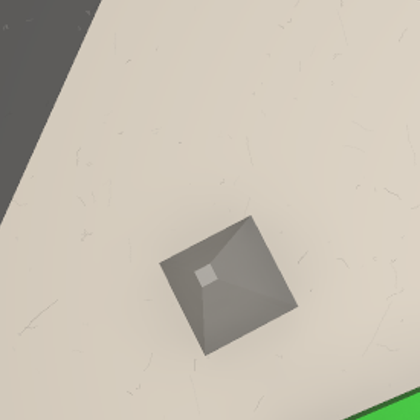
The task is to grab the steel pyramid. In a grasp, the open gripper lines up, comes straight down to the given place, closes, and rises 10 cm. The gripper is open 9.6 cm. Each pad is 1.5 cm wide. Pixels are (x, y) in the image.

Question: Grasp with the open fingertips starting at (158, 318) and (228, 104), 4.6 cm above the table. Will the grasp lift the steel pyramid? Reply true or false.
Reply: false
